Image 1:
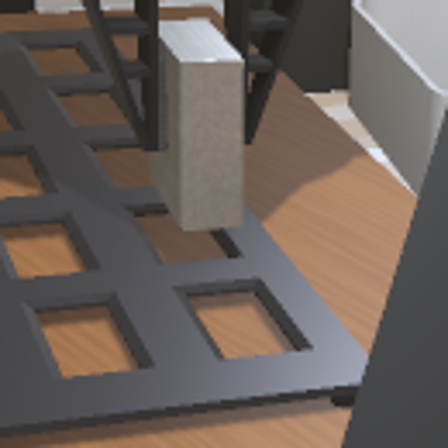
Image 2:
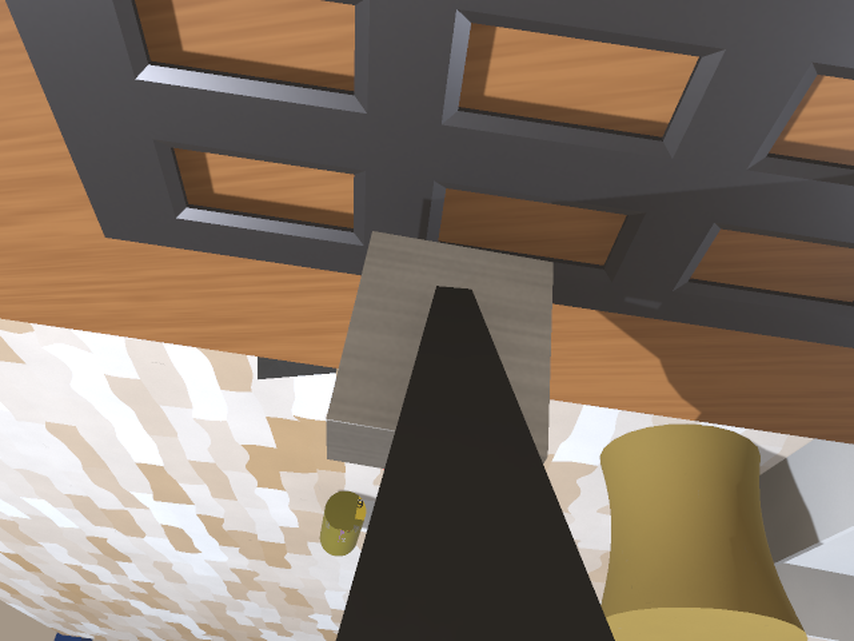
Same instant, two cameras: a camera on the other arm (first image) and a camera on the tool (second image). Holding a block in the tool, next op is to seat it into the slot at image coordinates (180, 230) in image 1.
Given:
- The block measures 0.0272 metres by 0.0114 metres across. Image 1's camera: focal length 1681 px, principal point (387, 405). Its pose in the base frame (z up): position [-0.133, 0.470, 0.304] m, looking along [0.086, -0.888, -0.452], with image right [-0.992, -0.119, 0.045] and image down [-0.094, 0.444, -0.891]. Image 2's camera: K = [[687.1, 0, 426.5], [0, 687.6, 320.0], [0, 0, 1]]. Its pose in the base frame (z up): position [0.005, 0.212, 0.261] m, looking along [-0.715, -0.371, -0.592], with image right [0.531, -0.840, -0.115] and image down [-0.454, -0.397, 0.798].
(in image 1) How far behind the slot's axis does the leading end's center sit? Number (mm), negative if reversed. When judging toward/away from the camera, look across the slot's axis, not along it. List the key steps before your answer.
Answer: Image 1: leading end at (195, 202), slot at (180, 230)
Image 2: leading end at (457, 271), slot at (528, 234)
Let g be the gap along the axis, d the offset away from image 1's camera, and s the offset to the right in image 1
s ≈ 2.8 mm
In image 1 it looks 5.3 mm out along the axis: 0.93 g + 0.36 d = 5.3
In image 2 it looks -10.7 mm across the axis (right is positive): 0.91 d - 0.41 s = -10.7
Solving: g = 9.8 mm, d = -10.5 mm
So: -10.5
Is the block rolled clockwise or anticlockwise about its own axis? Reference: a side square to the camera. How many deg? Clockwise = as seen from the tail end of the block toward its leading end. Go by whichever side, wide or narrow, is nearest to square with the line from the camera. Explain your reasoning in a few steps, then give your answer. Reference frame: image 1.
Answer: Across its leading end, its midline runs from (165, 205) to (224, 200)
Square to the camera, that would run from (164, 202) to (225, 203)
So it's rolled about 13° anticlockwise
So: anticlockwise, 13 degrees
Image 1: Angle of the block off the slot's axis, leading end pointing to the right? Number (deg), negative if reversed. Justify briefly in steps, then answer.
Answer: Leading end at (195, 202)
30 mm back along its center line: (194, 49)
If it were straight, that would be at (194, 48)
The difference has a component of 0.4 px to the right
At about 5.49 px/mm, that's 0.4 / 5.49 = 0.1 mm
Its tail end leans asin(0.1 / 30) = 0° that way
So: 0
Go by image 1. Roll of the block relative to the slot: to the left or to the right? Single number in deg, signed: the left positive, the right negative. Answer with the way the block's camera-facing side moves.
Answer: 1
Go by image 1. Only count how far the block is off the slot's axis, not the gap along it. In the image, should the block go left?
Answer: Yes
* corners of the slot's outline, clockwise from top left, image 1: (132, 208), (194, 203), (231, 254), (165, 260)
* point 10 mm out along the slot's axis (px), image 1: (180, 182)
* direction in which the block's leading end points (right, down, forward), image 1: [-0.05, 0.88, 0.46]
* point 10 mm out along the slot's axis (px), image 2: (526, 281)
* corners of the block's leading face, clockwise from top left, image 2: (372, 230), (553, 261), (535, 308), (369, 279)
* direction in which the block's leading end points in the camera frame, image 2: [0.13, -0.79, 0.59]
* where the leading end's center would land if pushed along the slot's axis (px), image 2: (462, 226)
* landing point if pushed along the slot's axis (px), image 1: (195, 250)
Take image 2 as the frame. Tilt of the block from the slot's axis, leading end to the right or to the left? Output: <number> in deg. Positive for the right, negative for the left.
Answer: 1
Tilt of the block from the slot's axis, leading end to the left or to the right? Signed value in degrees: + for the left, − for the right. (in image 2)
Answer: -1
